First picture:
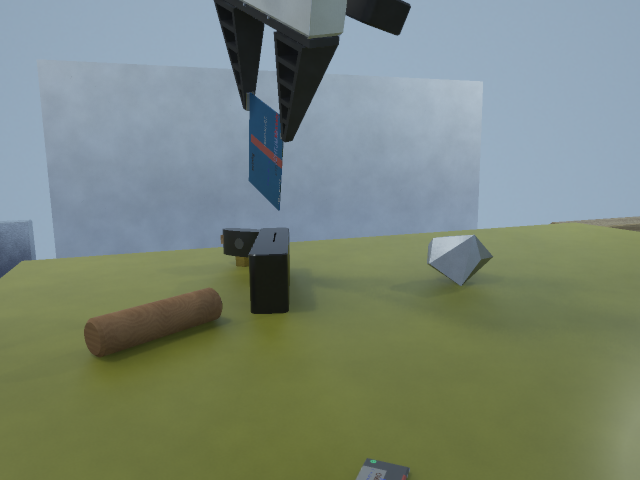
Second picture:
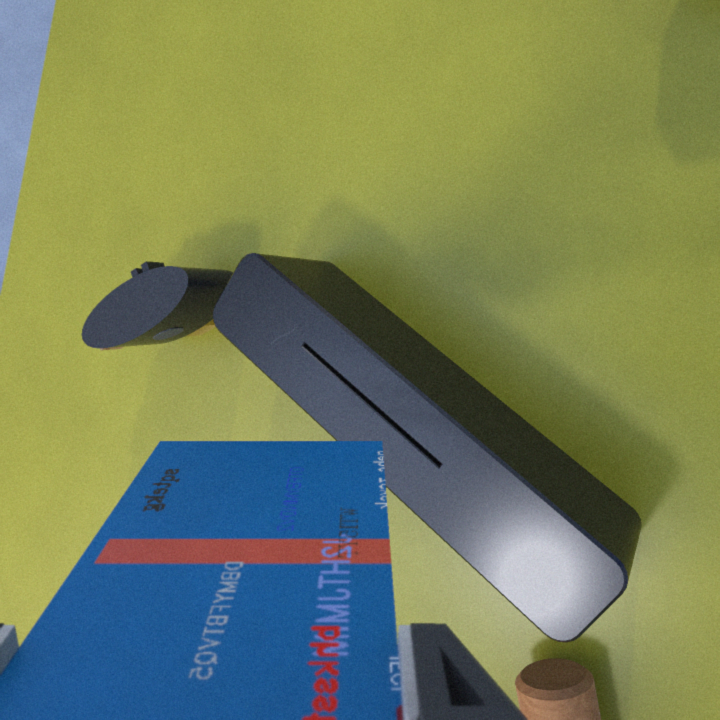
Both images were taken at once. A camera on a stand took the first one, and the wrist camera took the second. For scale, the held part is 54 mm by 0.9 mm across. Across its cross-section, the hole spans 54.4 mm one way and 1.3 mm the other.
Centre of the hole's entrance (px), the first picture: [274, 237]
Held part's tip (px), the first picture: [263, 195]
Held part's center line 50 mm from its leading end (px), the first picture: [265, 145]
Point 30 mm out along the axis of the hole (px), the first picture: [273, 203]
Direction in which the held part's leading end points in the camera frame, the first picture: [-0.10, 0.78, 0.61]
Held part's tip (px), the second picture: [271, 442]
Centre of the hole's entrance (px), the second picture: [368, 402]
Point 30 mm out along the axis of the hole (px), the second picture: [315, 418]
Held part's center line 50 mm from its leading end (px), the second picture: [234, 565]
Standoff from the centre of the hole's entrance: 37.6 mm
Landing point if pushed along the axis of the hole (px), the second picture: [344, 418]
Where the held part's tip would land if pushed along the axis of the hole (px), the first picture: [264, 236]

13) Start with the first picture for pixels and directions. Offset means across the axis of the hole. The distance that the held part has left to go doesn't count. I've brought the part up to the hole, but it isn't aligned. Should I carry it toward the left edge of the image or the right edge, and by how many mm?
The right edge, 8.7 mm

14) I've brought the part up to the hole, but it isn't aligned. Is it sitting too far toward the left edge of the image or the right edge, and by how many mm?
The left edge, 8.7 mm

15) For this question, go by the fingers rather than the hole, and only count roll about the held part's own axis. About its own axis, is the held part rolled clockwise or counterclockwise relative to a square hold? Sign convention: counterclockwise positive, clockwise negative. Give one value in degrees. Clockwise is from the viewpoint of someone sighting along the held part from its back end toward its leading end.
0.0

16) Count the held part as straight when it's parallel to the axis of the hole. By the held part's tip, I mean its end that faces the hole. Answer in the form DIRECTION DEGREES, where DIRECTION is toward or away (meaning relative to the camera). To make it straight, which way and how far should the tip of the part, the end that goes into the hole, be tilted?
toward 29.5

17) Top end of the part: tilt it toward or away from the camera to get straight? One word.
away

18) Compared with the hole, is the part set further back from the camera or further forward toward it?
Further back

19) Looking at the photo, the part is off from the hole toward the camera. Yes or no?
No

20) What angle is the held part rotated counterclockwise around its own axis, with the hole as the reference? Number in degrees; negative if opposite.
+33.1

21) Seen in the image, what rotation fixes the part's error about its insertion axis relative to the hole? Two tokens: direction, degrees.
clockwise 33.1

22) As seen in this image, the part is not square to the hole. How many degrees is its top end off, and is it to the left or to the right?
3.2 degrees, to the right

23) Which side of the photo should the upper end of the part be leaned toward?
The left.

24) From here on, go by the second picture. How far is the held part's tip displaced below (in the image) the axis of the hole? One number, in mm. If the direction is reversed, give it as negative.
+2.3

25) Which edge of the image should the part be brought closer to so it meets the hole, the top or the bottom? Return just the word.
top
